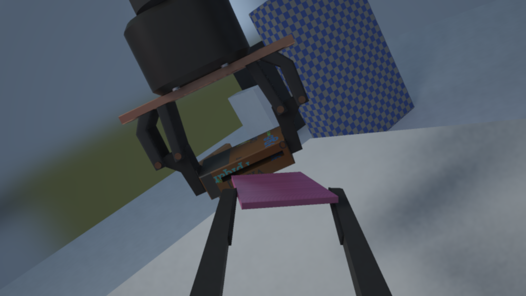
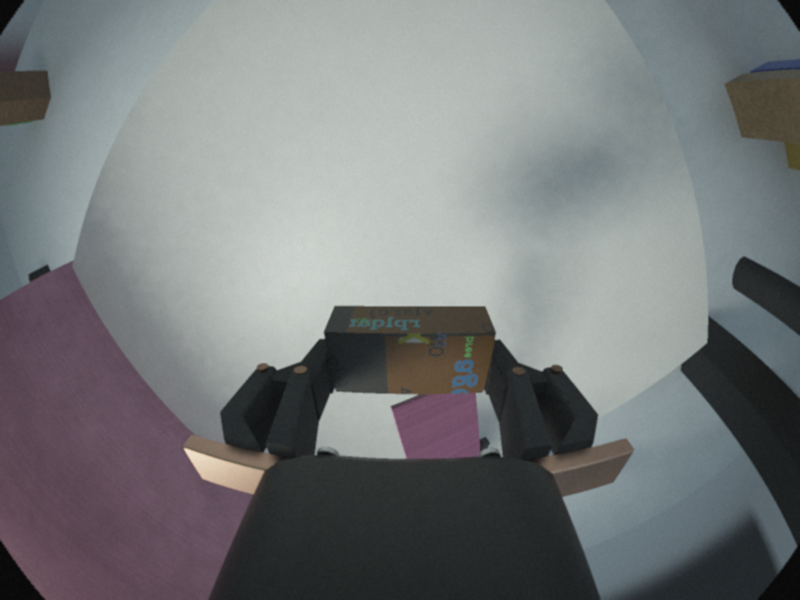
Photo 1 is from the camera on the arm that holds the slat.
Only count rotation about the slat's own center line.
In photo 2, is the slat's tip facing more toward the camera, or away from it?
Toward
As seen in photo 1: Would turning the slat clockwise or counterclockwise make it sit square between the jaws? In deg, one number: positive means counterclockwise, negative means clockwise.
-2
